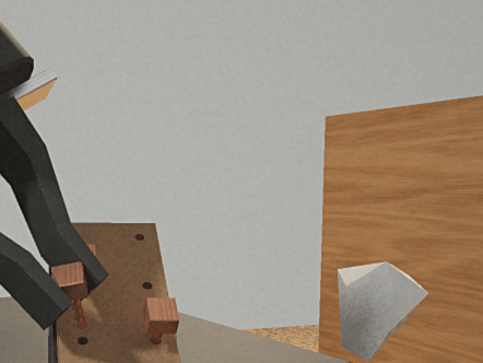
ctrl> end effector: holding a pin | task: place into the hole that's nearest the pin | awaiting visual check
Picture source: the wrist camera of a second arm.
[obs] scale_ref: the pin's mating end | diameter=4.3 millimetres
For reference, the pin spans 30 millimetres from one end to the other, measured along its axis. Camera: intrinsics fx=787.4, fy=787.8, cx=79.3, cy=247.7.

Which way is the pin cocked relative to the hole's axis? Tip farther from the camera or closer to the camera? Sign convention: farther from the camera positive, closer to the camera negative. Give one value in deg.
-3
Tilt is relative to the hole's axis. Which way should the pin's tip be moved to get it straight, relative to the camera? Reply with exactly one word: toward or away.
away
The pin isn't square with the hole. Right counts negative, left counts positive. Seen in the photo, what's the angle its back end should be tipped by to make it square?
-16°
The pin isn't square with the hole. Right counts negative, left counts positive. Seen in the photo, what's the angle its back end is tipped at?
16°
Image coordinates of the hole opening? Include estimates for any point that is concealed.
(82, 340)
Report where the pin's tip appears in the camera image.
(82, 326)
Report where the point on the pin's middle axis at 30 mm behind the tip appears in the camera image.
(67, 274)
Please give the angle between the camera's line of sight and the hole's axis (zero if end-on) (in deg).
38°
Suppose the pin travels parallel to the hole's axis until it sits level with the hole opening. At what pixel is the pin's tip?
(81, 340)
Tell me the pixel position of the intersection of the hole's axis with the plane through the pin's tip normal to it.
(84, 326)
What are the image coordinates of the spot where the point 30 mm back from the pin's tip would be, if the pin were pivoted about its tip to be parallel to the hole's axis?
(87, 277)
